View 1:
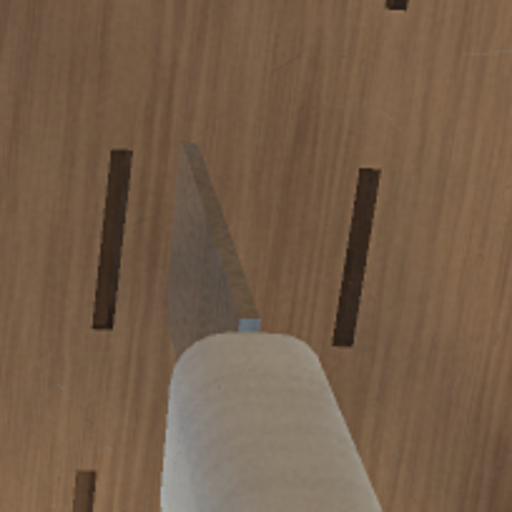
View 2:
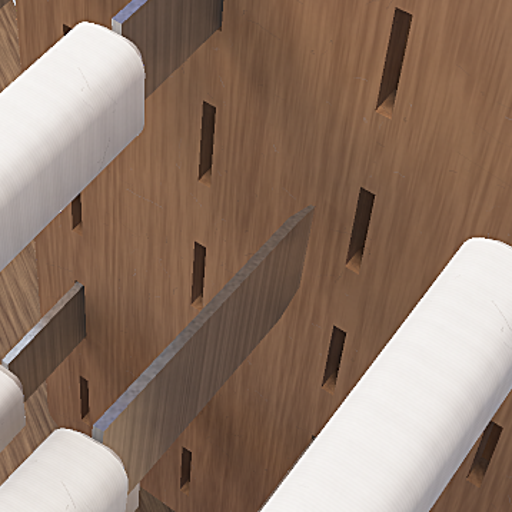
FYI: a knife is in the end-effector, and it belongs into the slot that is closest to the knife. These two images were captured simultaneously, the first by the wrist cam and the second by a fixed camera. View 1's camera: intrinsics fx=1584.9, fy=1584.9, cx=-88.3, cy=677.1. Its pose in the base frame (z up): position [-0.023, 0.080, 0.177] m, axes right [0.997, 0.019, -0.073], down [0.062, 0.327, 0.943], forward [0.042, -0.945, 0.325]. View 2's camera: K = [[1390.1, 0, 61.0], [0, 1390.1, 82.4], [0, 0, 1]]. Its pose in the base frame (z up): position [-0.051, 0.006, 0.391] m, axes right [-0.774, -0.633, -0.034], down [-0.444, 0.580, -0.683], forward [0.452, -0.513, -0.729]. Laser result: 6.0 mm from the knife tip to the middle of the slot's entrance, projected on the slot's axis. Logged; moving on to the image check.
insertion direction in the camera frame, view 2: [0.63, -0.58, 0.51]
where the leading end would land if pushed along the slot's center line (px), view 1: (169, 213)
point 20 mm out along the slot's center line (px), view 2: (298, 305)
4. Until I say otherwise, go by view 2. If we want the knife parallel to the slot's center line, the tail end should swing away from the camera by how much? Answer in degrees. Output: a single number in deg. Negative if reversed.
14
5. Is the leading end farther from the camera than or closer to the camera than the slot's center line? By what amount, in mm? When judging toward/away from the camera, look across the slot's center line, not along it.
6.1 mm farther
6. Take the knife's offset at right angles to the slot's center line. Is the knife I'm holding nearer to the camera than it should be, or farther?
It's farther than it should be.
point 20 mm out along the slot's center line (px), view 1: (134, 252)
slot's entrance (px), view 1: (112, 241)
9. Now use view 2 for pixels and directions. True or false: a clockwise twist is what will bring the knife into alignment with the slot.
True
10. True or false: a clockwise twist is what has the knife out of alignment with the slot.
False
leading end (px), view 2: (304, 246)
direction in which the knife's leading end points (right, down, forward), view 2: [0.58, -0.42, 0.70]
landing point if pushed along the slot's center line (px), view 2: (322, 225)
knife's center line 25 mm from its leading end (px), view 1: (194, 279)
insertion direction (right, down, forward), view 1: [-0.02, -0.33, 0.94]
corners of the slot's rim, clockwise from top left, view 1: (111, 148), (133, 150), (112, 330), (91, 329)
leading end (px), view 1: (177, 216)
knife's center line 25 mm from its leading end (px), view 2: (237, 321)
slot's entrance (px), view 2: (359, 231)
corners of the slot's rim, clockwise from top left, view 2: (360, 186), (375, 194), (358, 274), (345, 266)
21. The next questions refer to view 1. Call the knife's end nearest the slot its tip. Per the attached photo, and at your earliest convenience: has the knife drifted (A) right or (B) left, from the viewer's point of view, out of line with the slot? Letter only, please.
A
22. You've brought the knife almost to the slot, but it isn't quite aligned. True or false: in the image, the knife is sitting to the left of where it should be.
False
